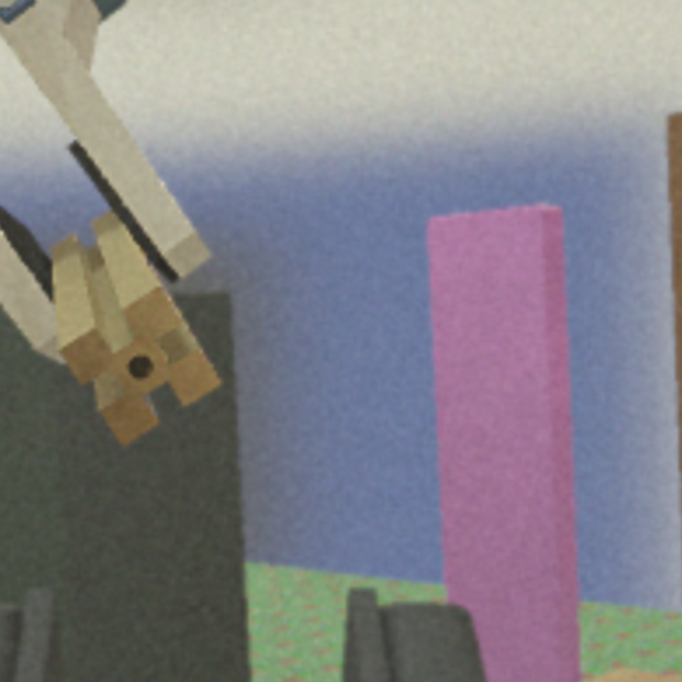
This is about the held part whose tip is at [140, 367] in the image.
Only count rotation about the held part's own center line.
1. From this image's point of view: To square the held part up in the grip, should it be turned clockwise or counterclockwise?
counterclockwise
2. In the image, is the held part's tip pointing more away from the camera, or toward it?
toward
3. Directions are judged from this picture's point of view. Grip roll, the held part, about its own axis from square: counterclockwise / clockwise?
clockwise
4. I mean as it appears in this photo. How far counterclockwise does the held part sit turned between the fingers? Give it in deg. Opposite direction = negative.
-4
